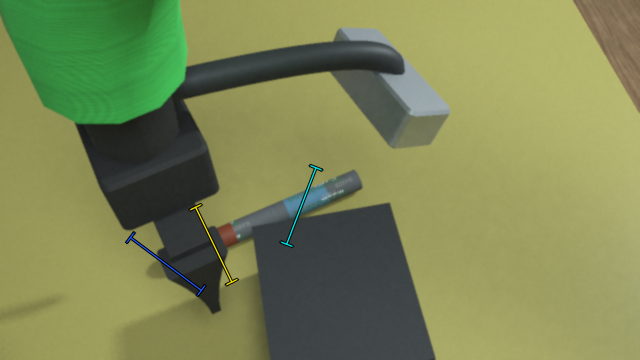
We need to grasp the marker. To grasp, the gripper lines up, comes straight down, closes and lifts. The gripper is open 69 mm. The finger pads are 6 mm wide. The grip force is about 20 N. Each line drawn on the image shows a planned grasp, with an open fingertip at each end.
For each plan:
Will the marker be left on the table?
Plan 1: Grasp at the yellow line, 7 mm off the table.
No
